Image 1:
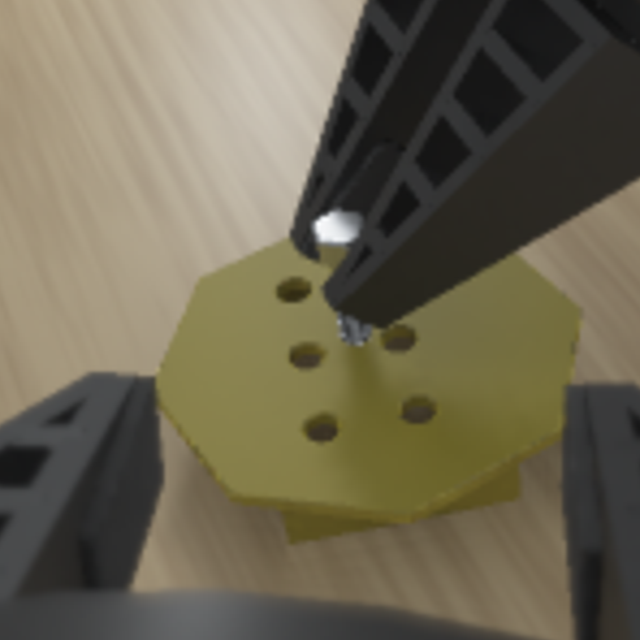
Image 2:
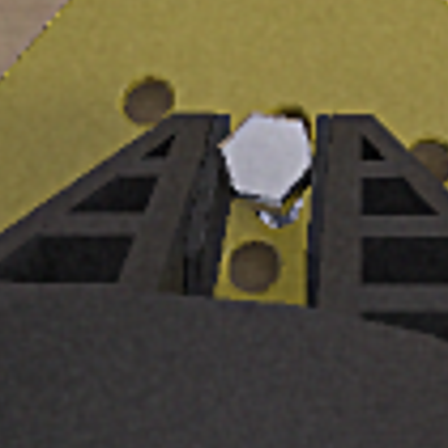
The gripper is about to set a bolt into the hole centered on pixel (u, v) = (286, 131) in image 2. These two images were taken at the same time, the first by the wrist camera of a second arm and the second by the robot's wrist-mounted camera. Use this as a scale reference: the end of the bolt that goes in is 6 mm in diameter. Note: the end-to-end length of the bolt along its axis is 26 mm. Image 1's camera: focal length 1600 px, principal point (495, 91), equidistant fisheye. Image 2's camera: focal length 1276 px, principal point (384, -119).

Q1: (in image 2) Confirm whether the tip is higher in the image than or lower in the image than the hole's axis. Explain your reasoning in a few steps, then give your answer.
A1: Tip at (278, 203), hole at (286, 131)
Gap along the axis ≈ 1.6 mm
Pushed straight in, it lands at (278, 206)
Its miss has a component of 75.2 px down in the image
Scale that way ≈ 7.87 px/mm
Offset = 75.2 / 7.87 = 9.6 mm
=> Lower
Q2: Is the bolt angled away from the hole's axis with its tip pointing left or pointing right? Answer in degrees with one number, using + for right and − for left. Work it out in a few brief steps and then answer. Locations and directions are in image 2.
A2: Tip at (278, 203)
20 mm back along its center line: (269, 168)
If it were straight, that would be at (268, 167)
The difference has a component of 0.7 px right
At about 9.18 px/mm, that's 0.7 / 9.18 = 0.1 mm
Its tail end leans asin(0.1 / 20) = 0° that way
=> 0
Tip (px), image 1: (355, 334)
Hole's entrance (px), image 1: (307, 355)
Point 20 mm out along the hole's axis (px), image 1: (293, 273)
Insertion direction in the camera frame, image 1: [0.05, 0.82, 0.57]
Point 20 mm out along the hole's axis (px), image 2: (278, 87)
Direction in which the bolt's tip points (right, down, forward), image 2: [-0.03, 0.42, 0.91]
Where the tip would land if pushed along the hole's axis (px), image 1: (356, 340)
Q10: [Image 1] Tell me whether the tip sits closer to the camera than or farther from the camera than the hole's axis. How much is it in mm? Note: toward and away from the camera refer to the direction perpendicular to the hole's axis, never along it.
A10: Farther, 1.9 mm
